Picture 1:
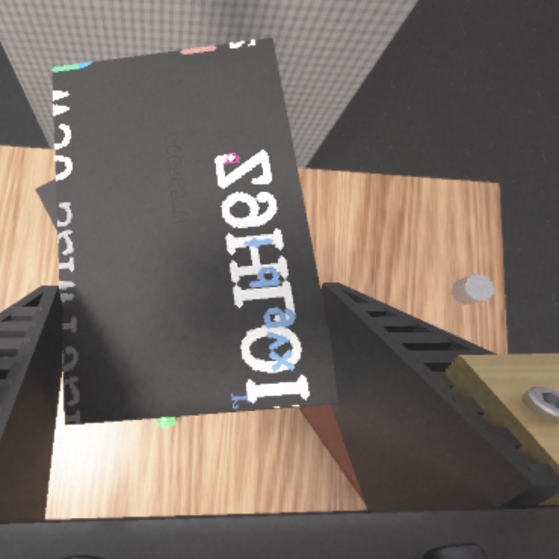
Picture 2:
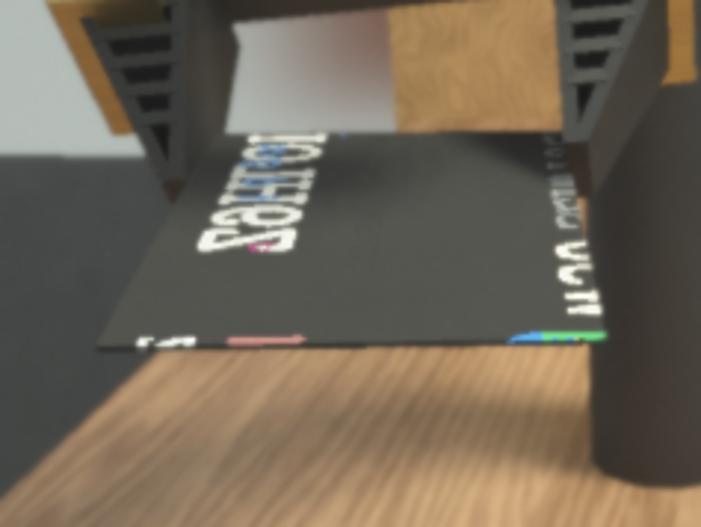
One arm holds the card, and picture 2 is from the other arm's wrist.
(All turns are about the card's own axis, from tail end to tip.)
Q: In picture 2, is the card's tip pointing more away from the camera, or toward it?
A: toward
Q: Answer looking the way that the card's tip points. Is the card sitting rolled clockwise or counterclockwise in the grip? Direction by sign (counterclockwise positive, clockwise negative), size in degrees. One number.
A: 6
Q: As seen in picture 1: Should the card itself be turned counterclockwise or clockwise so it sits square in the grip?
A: clockwise
